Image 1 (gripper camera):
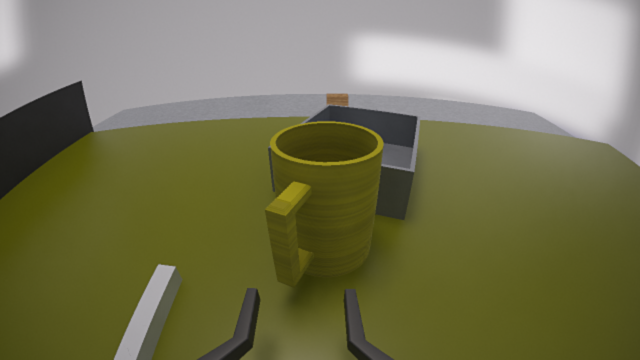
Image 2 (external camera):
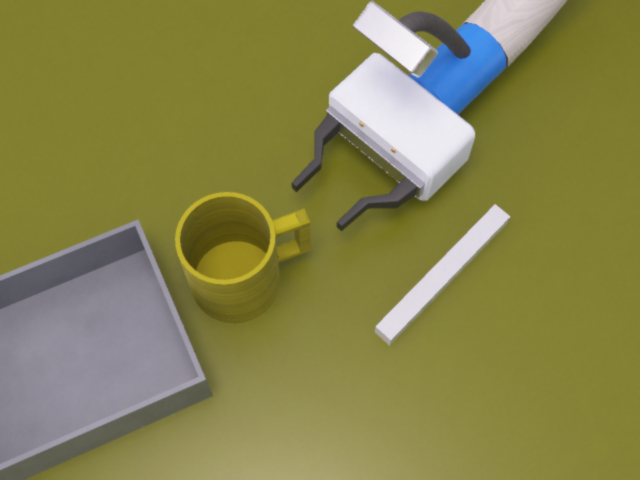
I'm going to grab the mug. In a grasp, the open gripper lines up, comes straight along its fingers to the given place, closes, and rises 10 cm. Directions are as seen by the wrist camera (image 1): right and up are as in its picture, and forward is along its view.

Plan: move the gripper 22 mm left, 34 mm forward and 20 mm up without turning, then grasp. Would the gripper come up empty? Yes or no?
No

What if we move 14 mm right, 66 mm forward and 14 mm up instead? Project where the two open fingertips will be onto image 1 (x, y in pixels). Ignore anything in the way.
(296, 241) and (356, 240)

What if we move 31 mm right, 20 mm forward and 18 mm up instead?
(318, 253) and (393, 251)
